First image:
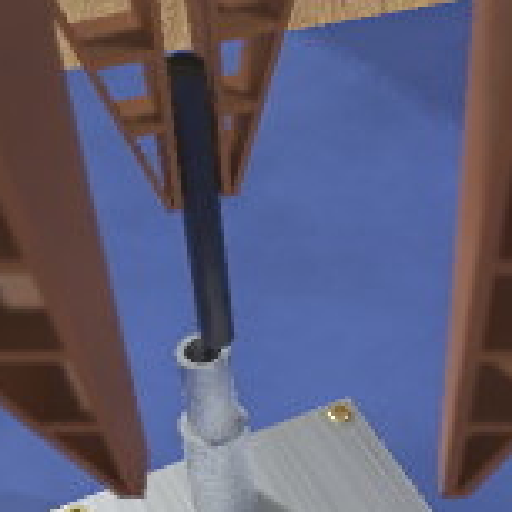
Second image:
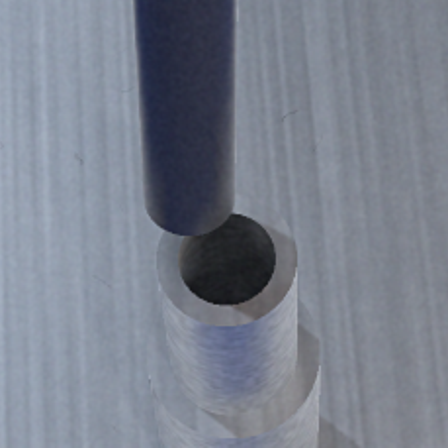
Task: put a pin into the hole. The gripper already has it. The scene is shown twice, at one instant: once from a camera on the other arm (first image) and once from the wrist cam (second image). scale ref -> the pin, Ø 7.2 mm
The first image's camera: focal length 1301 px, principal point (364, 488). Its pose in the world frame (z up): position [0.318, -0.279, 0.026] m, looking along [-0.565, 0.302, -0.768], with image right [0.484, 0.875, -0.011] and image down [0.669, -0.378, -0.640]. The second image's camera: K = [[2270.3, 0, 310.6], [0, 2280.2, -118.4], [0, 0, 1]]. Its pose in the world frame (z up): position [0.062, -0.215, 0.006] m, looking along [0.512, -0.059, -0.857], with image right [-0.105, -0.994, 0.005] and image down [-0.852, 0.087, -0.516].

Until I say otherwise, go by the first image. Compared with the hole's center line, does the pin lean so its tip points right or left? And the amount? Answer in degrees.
left, 0.3 degrees

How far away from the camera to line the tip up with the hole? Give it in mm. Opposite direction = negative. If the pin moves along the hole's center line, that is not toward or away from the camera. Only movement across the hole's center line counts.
2.2

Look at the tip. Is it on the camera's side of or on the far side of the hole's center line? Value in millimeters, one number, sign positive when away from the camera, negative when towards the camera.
-2.2

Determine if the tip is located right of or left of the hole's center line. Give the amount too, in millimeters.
right, 3.3 mm

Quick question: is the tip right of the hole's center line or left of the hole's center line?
right

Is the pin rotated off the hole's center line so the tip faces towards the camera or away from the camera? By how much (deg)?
away, 7.5 degrees

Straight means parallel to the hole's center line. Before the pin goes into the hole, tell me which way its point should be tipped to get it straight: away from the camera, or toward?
Toward

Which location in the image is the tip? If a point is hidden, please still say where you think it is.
(217, 335)

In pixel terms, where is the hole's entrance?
(202, 350)

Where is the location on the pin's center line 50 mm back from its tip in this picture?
(193, 151)

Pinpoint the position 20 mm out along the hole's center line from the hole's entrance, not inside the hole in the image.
(191, 277)

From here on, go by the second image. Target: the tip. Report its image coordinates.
(189, 195)

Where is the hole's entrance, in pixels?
(226, 258)

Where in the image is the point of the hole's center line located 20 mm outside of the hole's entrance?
(219, 153)

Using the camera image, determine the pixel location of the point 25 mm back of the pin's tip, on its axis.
(185, 7)

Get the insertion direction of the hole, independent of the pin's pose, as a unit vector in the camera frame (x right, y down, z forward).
[-0.01, 0.52, 0.86]

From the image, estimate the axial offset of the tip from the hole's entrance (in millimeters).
5.8 mm

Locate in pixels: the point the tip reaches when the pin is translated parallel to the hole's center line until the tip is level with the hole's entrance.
(192, 224)

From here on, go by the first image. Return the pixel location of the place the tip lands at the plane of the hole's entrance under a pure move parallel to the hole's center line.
(219, 355)

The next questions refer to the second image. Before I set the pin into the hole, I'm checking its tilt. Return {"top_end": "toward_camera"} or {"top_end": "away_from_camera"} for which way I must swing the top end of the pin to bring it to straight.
{"top_end": "toward_camera"}

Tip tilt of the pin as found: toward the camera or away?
As found, the tip is tilted 7.2° toward the camera.
